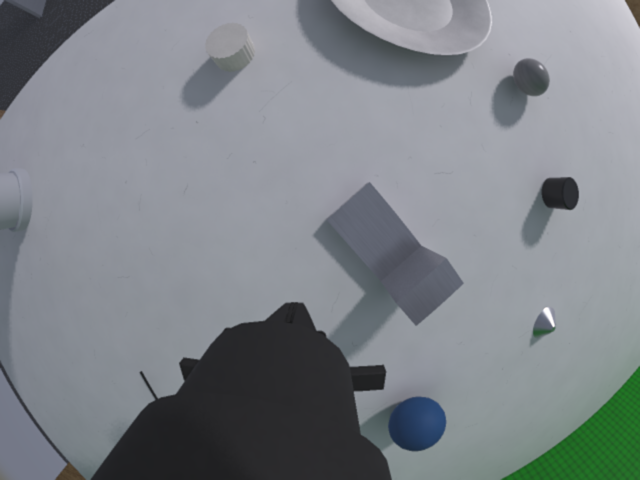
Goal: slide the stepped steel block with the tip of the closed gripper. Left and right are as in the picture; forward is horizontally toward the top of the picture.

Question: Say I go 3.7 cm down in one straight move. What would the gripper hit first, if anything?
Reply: Nothing
